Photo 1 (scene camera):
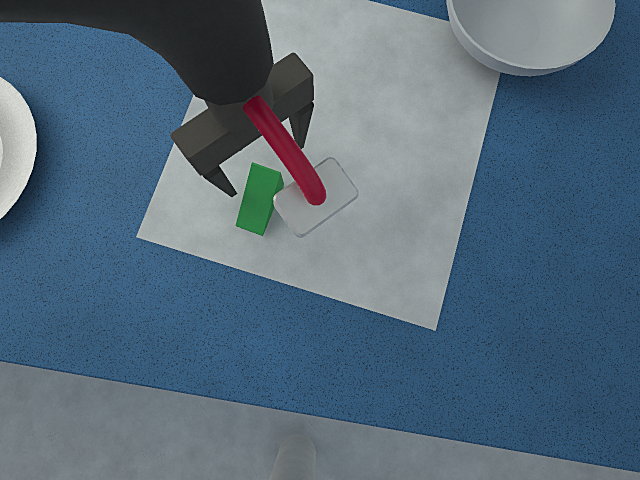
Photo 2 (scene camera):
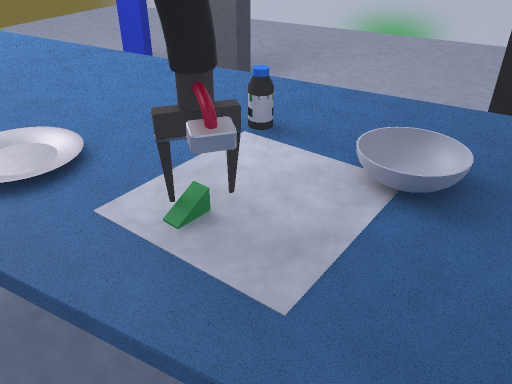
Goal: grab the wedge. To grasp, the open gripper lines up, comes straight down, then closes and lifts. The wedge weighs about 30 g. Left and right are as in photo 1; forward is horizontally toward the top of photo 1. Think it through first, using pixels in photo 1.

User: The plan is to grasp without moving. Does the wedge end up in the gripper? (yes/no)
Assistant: Open fingertips: (236, 192) and (297, 149)
Their height above the table: 1.2 cm
Way in: clear.
The fingers overlap it by 2.3 cm from their tips.
They meet a corner or a slope.
That's too steep for friction to hold.
Answer: no
